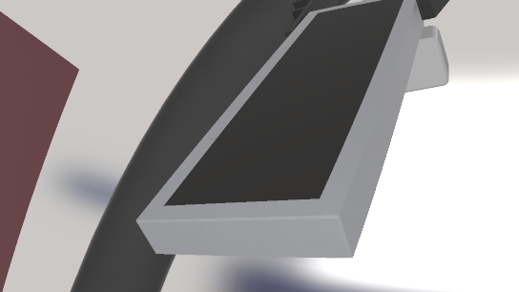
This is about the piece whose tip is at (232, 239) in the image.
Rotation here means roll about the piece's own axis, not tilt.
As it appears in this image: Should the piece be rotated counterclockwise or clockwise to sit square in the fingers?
counterclockwise
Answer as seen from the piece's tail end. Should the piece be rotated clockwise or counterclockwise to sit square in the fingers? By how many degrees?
clockwise, 2 degrees
